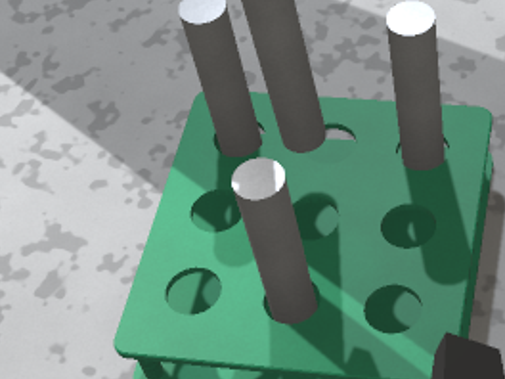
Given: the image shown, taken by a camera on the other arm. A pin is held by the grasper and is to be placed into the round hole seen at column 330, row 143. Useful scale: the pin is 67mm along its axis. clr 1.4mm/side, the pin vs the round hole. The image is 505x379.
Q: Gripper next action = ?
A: Shift the pin 6 mm right and 10 mm farther from the camera. Then guide it straight in.
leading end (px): (304, 135)
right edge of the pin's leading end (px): (326, 130)
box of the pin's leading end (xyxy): [282, 119, 326, 152]
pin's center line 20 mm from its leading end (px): (289, 81)
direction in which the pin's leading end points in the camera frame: [0.11, 0.57, 0.82]
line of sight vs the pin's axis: 43.6 degrees
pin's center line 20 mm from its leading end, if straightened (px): (292, 81)
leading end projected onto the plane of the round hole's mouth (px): (312, 174)
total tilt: 2.4 degrees
